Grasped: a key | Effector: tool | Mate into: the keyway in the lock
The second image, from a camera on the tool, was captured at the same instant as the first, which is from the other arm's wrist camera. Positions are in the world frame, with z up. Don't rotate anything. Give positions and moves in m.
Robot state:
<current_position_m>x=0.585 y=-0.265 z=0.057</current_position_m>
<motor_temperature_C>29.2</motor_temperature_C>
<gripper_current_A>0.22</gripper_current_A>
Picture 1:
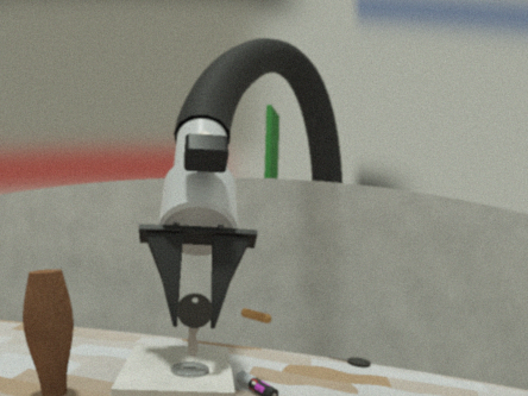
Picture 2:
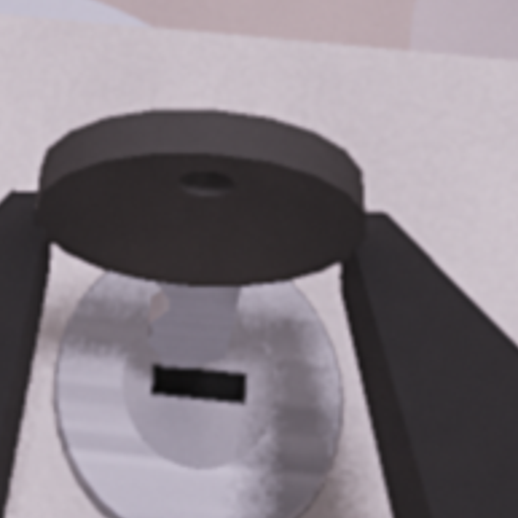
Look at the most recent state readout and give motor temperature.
29.2 C

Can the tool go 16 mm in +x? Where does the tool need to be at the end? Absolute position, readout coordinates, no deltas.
x=0.601 y=-0.265 z=0.057
